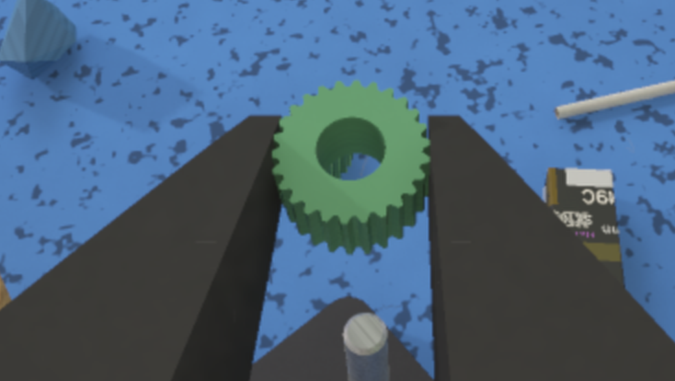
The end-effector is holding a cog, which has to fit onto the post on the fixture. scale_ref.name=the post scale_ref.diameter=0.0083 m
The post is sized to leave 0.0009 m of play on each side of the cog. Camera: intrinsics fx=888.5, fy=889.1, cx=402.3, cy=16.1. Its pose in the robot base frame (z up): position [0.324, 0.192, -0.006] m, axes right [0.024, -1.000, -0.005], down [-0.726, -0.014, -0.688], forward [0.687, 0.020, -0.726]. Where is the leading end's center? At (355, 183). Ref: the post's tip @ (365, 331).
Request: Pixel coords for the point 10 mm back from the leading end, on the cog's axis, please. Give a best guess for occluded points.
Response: (351, 153)
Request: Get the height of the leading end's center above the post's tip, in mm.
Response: 45.6 mm
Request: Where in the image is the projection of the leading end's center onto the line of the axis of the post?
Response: (354, 201)
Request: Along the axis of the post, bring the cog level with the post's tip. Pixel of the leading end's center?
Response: (365, 315)
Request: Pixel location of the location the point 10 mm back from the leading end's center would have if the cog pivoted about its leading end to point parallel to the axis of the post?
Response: (352, 145)
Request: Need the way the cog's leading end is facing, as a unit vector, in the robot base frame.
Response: [0.14, 0.00, -0.99]
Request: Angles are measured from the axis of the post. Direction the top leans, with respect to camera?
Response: Toward the camera.
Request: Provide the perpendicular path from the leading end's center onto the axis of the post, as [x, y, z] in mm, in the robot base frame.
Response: [-3.3, -0.1, 0.0]
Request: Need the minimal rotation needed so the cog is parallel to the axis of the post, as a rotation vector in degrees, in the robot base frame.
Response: [0, 8, 0]
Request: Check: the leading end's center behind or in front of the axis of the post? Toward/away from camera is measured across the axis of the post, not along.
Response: behind
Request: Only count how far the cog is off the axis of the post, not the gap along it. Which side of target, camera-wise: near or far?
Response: Far.
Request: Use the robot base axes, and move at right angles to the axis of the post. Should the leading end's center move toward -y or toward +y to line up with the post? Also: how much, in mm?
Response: -y, 0.1 mm
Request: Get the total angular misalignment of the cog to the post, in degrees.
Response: 8°
